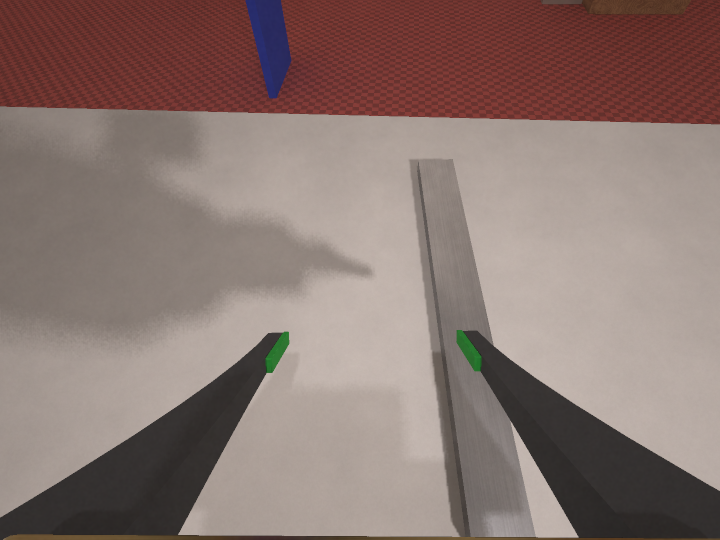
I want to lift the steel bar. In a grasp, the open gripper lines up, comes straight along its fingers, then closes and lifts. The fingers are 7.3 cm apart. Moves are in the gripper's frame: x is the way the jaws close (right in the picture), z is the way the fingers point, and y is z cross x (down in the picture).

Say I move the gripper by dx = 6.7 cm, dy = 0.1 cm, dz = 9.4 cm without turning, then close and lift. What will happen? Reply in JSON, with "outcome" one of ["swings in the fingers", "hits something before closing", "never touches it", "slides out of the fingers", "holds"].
{"outcome": "holds"}
